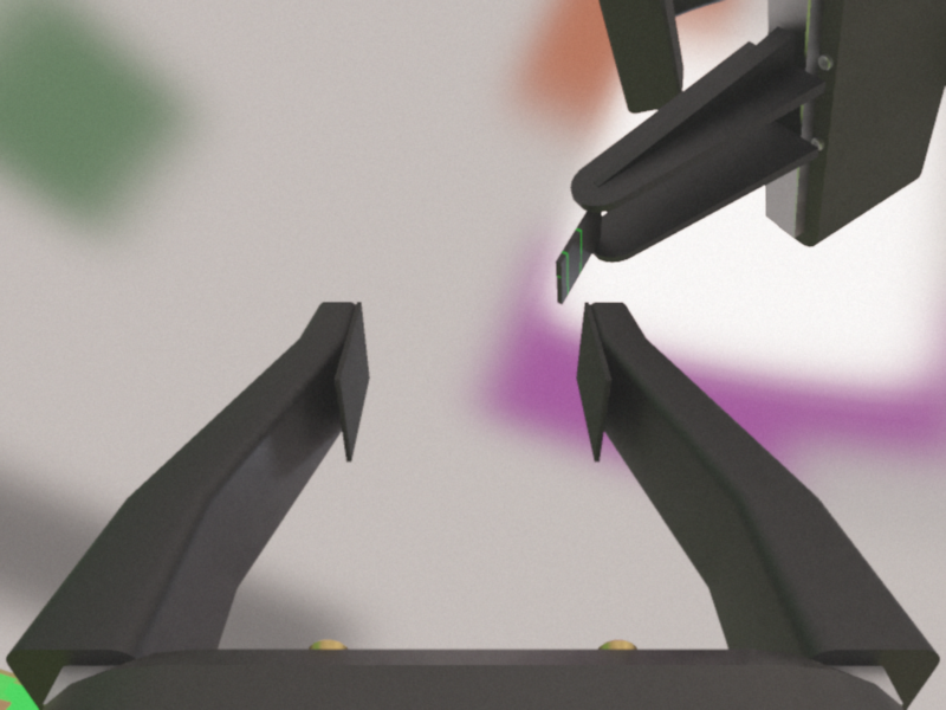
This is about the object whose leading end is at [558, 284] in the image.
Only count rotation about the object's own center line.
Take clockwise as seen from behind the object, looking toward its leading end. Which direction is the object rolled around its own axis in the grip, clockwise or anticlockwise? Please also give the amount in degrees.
Anticlockwise, 12°
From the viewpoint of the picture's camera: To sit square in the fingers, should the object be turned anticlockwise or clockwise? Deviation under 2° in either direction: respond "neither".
Anticlockwise
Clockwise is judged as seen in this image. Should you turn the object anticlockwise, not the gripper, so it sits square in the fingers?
Yes
